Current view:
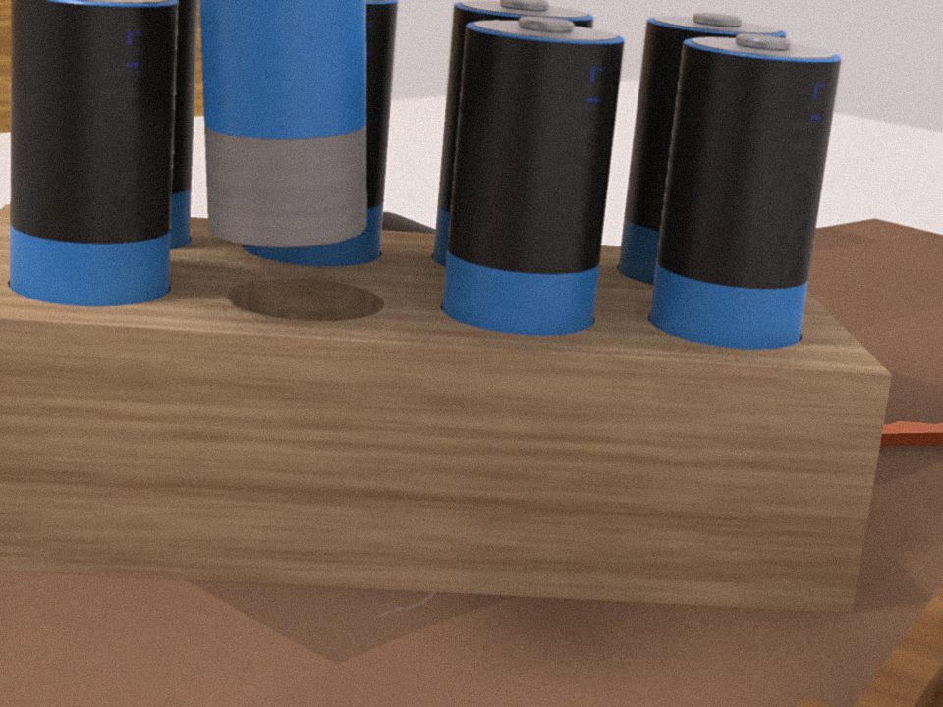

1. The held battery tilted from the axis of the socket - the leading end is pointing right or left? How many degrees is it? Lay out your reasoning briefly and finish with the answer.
Leading end at (287, 227)
20 mm back along its center line: (284, 77)
If it were straight, that would be at (295, 77)
The difference has a component of 11.1 px left
At about 7.79 px/mm, that's 11.1 / 7.79 = 1.4 mm
Its back end leans asin(1.4 / 20) = 4° that way, so its leading end points right
Answer: Right, 4°
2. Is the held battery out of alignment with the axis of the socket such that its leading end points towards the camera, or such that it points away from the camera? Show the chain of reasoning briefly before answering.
If it were straight, the held battery would be seen about 77° from end-on
It's seen about 75° from end-on
Its back end leans 77 - 75 = 2° towards the camera, so its leading end points away from the camera
Answer: Away
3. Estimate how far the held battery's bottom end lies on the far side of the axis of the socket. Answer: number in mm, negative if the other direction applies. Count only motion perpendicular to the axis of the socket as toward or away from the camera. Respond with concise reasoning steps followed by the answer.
Leading end at (287, 227), socket at (306, 299)
Gap along the axis ≈ 10.6 mm
Pushed straight in, it lands at (283, 304)
Its miss has a component of 6.6 px towards the camera
Scale that way ≈ 1.97 px/mm
Offset = 6.6 / 1.97 = 3.4 mm
Answer: -3.4
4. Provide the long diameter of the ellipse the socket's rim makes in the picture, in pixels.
157 px
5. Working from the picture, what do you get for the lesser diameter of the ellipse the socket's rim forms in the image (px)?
42 px
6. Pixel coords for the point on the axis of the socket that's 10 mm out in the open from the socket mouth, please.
(310, 228)
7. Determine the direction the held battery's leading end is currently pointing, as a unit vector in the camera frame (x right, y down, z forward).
[-0.02, 0.94, 0.34]
